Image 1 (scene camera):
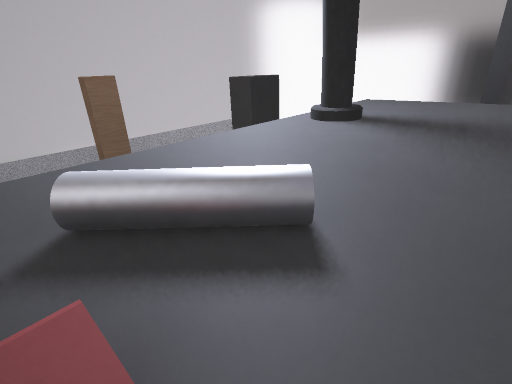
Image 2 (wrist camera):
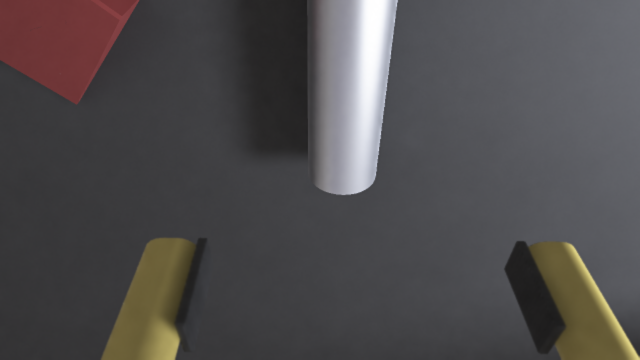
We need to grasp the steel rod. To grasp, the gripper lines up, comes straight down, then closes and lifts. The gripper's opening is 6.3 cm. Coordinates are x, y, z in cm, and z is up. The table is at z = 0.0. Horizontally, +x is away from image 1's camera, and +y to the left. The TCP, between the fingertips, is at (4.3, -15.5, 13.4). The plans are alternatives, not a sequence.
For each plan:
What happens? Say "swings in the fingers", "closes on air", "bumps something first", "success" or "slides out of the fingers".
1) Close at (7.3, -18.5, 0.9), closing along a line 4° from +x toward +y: bumps something first
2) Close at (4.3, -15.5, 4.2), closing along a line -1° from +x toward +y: closes on air
